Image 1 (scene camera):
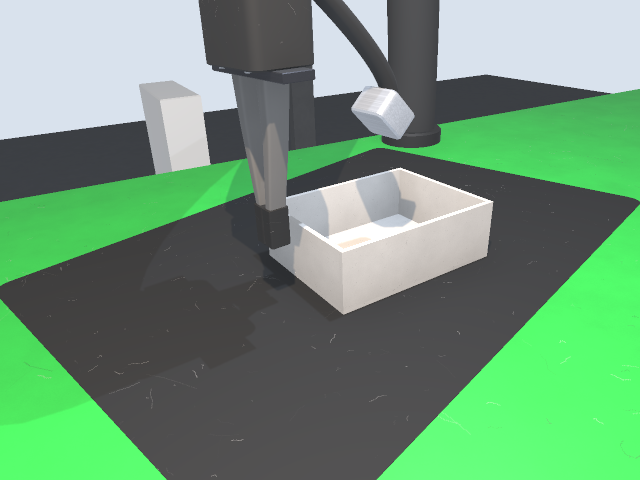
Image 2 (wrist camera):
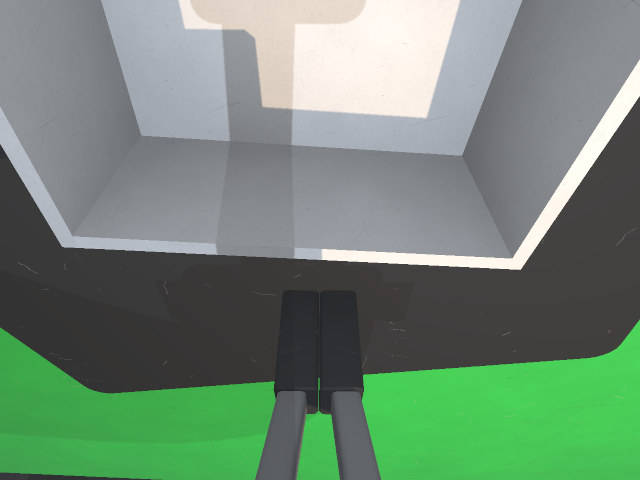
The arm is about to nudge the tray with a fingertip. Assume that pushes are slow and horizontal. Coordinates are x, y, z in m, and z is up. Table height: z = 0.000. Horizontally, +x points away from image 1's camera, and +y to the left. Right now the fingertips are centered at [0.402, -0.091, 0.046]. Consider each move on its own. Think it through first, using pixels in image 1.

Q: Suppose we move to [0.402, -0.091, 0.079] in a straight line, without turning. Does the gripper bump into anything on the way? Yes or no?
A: Path of the gripper's tip: [274, 241] to [270, 200]
Height above the table: 0.046 m to 0.079 m
Nothing is in the way.
Answer: No

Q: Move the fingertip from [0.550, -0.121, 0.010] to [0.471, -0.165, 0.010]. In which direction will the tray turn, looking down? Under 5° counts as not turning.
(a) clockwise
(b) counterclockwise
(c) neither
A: Center of mass: [376, 237]
Path: [318, 208] to [367, 241]
Looking along the push, its line passes 0.002 m right of the center of mass.
That leaves almost no lever to turn it.
Answer: c
